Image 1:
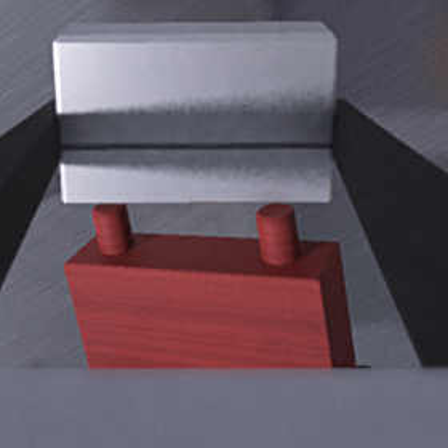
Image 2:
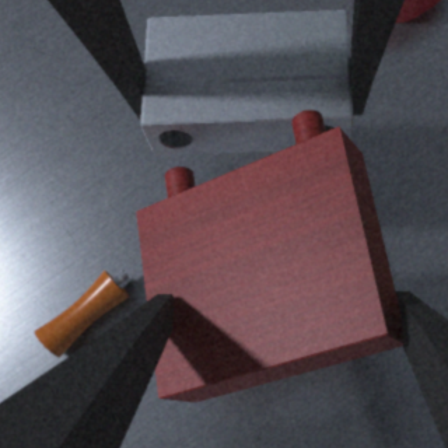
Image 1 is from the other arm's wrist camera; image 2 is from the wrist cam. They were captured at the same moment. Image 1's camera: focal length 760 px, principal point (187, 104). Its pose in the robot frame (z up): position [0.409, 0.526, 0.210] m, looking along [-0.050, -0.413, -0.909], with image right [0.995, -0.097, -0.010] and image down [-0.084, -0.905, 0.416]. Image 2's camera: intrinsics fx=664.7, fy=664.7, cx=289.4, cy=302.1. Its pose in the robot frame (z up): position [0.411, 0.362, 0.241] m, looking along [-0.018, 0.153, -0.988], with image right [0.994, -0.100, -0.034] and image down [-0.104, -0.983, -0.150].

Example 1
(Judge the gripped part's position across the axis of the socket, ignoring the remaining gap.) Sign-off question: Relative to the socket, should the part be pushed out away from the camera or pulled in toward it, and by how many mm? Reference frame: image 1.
Out away from the camera, 1.8 mm
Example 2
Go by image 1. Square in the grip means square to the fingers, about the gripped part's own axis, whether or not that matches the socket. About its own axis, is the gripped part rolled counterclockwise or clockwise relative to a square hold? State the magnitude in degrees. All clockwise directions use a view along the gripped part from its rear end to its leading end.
counterclockwise, 25.9 degrees
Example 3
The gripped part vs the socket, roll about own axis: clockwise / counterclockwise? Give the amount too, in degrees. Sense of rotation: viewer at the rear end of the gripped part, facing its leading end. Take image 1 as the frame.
counterclockwise, 23.7 degrees
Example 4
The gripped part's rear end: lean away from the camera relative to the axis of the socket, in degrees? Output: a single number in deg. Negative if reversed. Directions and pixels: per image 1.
+0.4
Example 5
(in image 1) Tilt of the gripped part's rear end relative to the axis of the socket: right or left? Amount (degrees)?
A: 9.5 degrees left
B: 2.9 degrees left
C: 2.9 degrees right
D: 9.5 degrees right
D
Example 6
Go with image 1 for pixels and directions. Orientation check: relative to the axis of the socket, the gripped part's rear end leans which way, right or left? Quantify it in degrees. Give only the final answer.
right, 9.5 degrees
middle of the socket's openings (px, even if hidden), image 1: (196, 188)
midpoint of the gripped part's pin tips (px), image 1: (186, 207)
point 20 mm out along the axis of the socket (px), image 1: (197, 269)
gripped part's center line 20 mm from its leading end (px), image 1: (202, 286)
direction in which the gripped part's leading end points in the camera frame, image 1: [-0.18, -0.95, -0.27]
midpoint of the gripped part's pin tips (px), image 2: (240, 146)
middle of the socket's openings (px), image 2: (248, 137)
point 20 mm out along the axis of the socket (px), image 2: (248, 201)
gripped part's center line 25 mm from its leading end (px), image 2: (254, 227)
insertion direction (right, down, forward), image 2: [-0.01, -0.95, 0.30]
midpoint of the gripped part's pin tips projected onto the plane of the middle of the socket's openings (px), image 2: (240, 134)
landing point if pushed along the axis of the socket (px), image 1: (186, 192)
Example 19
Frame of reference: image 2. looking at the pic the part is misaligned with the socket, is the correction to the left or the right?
to the right
